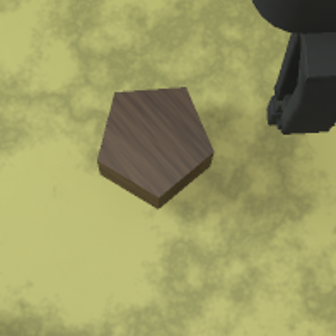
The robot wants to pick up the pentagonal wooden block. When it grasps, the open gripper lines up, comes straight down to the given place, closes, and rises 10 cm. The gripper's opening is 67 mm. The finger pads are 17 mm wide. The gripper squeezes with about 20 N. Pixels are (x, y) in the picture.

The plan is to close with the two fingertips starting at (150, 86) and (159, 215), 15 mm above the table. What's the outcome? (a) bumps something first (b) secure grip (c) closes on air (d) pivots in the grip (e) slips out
b
